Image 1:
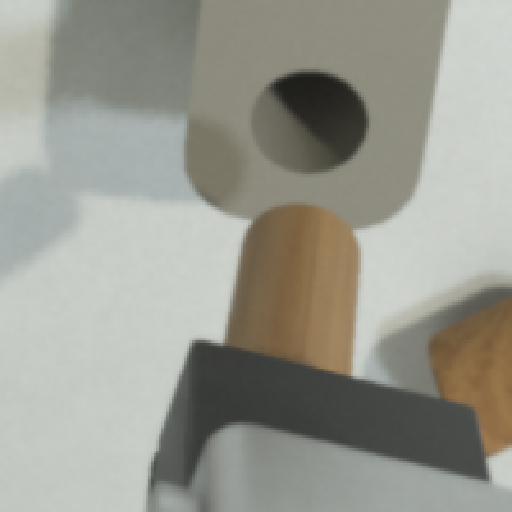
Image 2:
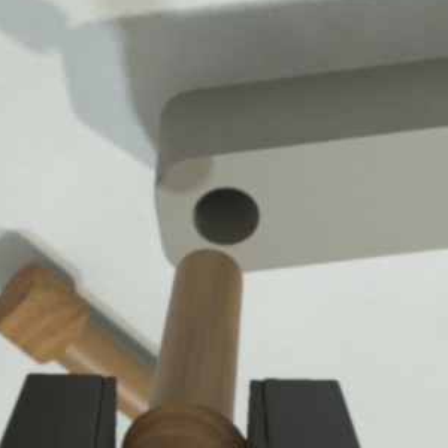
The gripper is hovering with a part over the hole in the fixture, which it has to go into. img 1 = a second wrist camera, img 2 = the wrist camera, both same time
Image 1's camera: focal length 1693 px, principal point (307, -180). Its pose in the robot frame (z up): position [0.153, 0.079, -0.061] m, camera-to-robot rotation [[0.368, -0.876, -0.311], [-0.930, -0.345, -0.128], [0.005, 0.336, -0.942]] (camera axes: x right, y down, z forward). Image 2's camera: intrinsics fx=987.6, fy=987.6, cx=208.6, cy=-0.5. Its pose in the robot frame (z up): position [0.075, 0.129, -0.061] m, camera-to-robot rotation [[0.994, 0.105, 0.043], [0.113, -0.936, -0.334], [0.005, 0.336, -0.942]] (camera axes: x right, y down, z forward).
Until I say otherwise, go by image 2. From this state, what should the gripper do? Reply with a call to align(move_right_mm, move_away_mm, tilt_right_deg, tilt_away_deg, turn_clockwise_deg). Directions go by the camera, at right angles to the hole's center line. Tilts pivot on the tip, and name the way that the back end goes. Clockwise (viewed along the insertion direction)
align(2.6, 0.1, 4, 4, 0)
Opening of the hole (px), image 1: (309, 122)
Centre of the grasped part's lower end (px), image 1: (300, 254)
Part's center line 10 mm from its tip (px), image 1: (289, 343)
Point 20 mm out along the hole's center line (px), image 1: (311, 261)
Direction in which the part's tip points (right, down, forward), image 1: [0.08, -0.39, 0.92]
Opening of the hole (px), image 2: (226, 216)
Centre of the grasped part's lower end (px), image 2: (208, 279)
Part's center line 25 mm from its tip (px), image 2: (191, 407)
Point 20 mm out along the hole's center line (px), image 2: (229, 302)
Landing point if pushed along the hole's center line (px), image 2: (208, 216)
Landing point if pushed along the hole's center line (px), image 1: (300, 148)
